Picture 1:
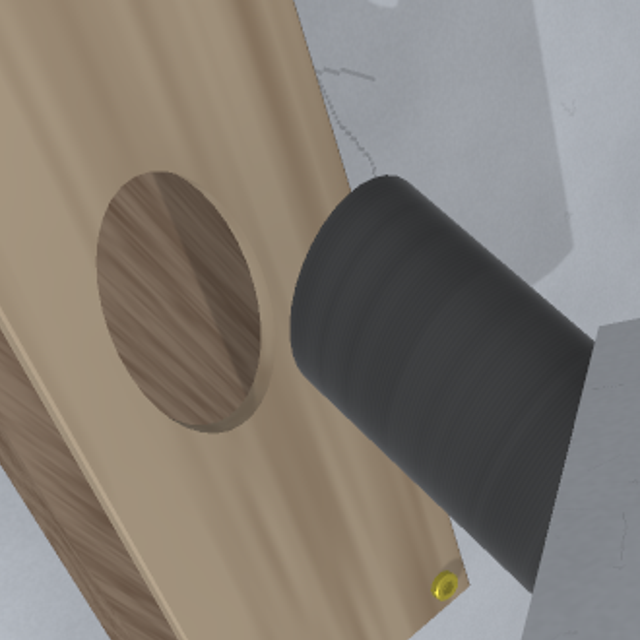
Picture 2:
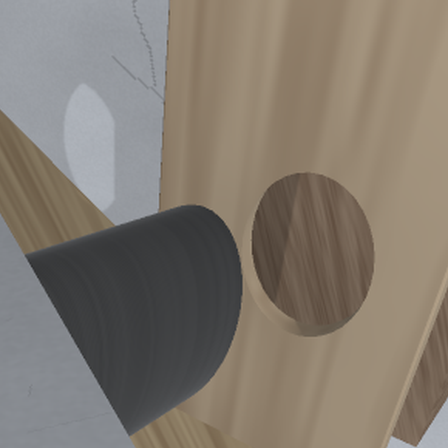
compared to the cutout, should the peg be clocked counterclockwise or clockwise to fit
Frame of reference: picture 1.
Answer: clockwise
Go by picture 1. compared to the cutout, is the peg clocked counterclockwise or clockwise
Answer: counterclockwise
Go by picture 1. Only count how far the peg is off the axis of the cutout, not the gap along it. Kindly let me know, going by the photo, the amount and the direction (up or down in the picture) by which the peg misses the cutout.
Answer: Up, 10.3 mm
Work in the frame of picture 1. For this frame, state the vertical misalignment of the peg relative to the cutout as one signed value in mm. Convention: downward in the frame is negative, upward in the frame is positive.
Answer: +10.3 mm
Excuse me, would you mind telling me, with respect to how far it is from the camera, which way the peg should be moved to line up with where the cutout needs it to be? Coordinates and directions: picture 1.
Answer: Nearer the camera
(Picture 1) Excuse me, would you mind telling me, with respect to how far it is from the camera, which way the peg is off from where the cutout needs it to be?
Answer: Too far from the camera
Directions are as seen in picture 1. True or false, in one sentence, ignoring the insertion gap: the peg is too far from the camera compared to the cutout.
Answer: True, it is too far from the camera.
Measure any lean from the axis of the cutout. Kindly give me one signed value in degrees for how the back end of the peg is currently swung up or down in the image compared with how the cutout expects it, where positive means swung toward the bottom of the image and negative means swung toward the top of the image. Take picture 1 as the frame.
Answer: +17°
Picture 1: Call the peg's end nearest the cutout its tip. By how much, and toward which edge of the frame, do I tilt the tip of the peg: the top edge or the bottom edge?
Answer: 17° toward the bottom edge
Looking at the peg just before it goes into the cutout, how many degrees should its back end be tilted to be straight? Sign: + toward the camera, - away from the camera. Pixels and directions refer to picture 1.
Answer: +22°
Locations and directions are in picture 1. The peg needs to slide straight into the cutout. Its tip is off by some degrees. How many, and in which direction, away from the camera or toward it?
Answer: 22 degrees, toward the camera.
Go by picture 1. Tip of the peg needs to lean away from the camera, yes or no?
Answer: Yes
